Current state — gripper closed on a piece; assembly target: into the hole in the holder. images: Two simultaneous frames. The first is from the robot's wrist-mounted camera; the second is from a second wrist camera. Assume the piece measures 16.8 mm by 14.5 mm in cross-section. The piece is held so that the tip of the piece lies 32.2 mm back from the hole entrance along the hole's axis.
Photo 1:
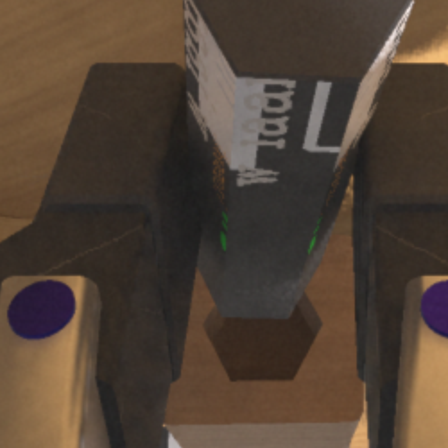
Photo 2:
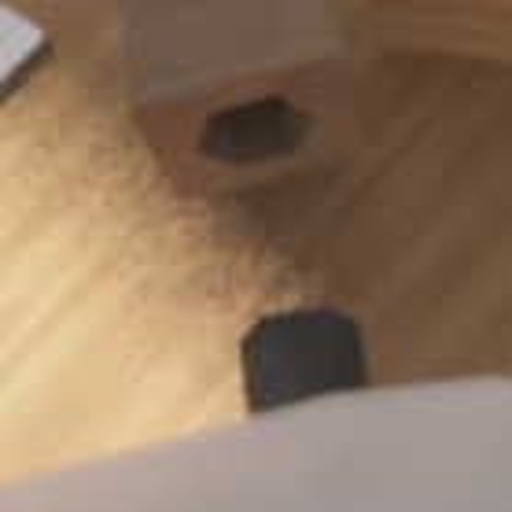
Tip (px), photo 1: (257, 261)
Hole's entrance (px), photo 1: (262, 324)
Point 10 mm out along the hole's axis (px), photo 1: (261, 308)
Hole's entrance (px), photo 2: (255, 133)
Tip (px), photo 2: (298, 329)
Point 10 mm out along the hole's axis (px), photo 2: (267, 189)
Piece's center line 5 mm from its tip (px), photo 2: (302, 363)
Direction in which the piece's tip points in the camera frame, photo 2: [-0.12, -0.91, 0.39]
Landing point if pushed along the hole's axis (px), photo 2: (256, 134)
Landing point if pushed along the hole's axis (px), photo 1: (262, 322)

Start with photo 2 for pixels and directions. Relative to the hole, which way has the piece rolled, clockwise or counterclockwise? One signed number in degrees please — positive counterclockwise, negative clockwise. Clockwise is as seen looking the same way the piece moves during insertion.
-1

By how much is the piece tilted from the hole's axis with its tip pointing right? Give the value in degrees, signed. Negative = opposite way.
4

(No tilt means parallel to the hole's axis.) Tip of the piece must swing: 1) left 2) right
1

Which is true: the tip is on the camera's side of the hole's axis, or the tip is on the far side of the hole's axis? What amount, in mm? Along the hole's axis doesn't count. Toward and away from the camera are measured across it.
Far side, 0.3 mm

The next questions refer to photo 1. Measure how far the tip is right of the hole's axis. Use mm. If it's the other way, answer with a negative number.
0.0
